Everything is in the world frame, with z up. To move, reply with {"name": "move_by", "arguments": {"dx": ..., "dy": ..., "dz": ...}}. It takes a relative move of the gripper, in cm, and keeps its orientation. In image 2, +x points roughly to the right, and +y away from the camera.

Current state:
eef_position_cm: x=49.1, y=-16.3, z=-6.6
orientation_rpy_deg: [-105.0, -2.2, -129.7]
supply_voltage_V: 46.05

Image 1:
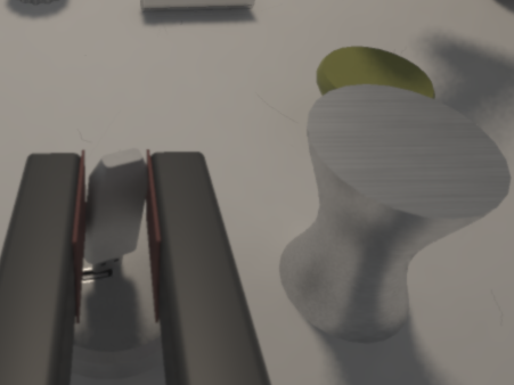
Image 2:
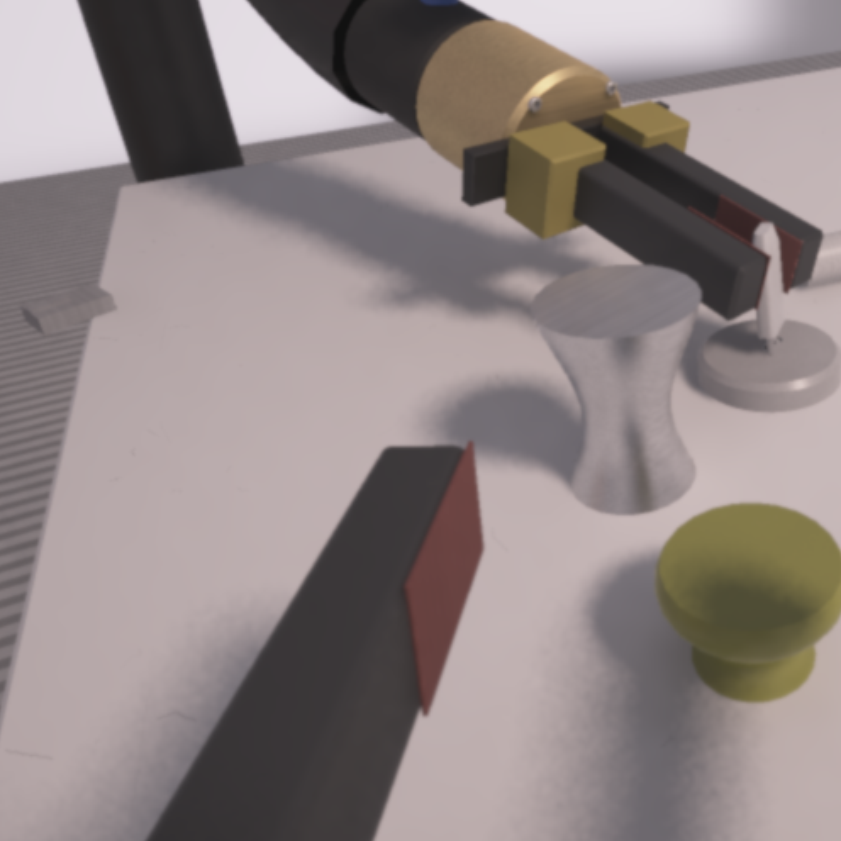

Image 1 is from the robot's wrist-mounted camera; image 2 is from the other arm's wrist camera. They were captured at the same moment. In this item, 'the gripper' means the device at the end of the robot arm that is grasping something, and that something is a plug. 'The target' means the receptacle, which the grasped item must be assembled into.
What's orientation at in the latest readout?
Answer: [-105.0, -2.2, -129.7]
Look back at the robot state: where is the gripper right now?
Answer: x=49.1, y=-16.3, z=-6.6
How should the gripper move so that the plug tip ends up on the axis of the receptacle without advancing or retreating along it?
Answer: {"name": "move_by", "arguments": {"dx": 0.0, "dy": 0.4, "dz": 0.0}}
